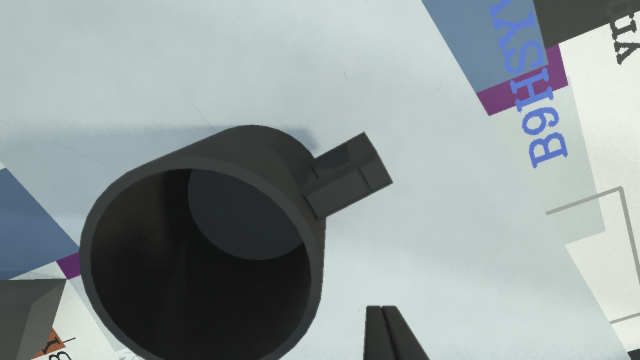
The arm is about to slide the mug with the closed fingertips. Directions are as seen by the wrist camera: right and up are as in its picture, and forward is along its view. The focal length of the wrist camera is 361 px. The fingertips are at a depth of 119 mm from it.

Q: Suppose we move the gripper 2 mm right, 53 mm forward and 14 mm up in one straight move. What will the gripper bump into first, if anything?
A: Nothing

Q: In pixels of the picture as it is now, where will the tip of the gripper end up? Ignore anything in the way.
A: [366, 242]

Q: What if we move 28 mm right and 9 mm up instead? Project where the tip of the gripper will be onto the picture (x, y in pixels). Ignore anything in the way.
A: [465, 286]

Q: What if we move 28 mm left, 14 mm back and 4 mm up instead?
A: [294, 314]

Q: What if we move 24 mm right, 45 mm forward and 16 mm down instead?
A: [417, 310]

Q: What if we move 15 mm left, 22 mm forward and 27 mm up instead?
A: [332, 222]
